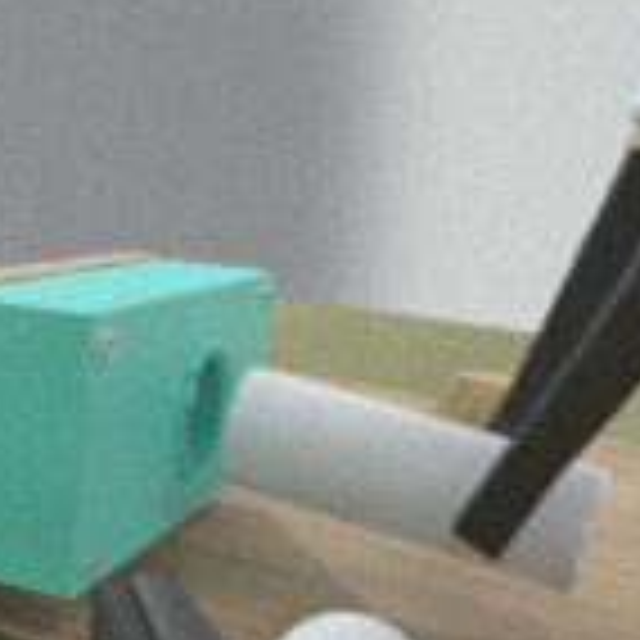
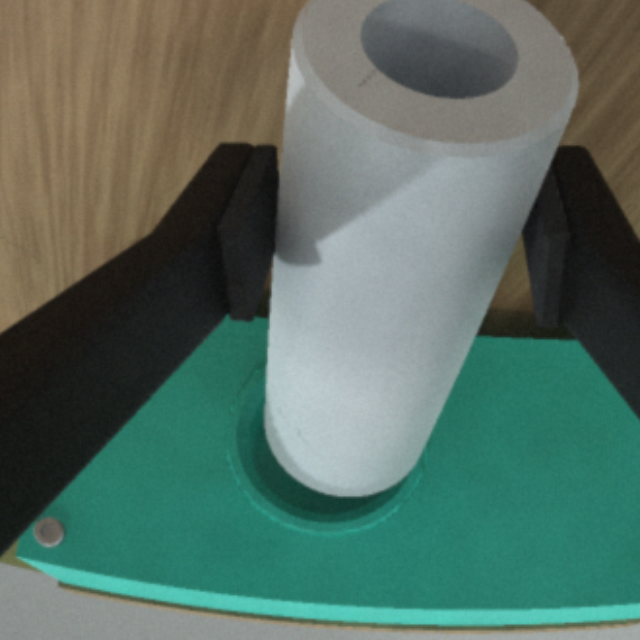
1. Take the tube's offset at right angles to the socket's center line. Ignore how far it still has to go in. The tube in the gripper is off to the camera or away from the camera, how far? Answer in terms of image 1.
To the camera, 2.8 mm.

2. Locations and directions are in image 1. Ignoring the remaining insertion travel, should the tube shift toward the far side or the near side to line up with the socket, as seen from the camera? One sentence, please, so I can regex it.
It should shift toward the far side.

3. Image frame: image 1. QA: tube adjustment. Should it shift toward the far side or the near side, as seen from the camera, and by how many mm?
Far side, 2.8 mm

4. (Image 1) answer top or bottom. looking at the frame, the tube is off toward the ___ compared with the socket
bottom

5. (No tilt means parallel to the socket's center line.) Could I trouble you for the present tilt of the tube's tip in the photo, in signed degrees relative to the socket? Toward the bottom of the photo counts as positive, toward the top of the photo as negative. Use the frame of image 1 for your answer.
-6°
